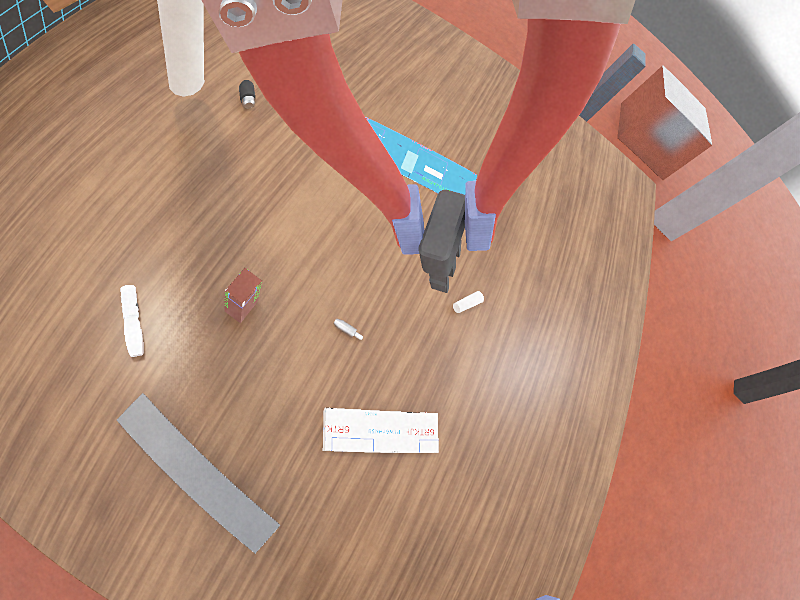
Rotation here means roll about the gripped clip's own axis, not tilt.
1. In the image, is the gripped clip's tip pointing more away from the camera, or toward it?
away
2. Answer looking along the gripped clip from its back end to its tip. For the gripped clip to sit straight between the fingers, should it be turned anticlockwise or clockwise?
anticlockwise
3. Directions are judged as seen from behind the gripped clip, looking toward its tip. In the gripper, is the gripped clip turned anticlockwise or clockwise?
clockwise
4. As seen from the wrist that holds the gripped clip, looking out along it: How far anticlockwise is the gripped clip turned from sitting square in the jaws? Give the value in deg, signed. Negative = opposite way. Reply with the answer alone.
-21
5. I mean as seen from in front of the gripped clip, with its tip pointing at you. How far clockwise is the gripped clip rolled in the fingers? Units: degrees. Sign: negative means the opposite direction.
-21
